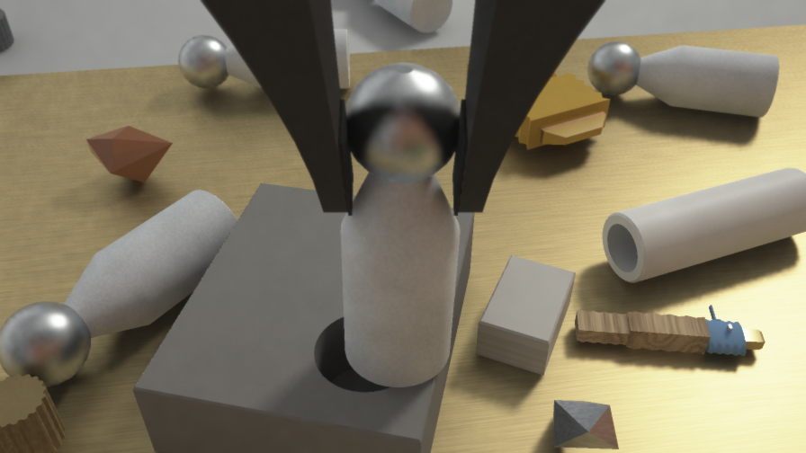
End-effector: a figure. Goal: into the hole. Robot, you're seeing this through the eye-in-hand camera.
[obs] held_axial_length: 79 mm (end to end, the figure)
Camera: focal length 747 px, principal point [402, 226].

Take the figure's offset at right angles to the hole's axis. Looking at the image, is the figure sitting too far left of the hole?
No

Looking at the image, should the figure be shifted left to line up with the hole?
Yes

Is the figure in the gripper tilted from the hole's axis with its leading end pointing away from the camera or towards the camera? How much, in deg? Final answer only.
1 degree towards

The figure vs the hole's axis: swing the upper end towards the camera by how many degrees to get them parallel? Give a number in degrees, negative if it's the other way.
1

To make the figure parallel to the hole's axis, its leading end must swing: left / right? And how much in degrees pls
1 degree right
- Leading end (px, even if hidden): [397, 347]
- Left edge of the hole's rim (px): [314, 351]
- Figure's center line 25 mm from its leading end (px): [399, 275]
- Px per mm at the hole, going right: 3.9
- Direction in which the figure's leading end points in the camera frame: [-0.02, 0.79, 0.61]
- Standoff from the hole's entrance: 1 mm
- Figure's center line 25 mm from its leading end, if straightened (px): [397, 277]
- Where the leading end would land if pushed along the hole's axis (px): [397, 349]
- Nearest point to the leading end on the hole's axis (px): [366, 348]
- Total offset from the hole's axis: 8 mm
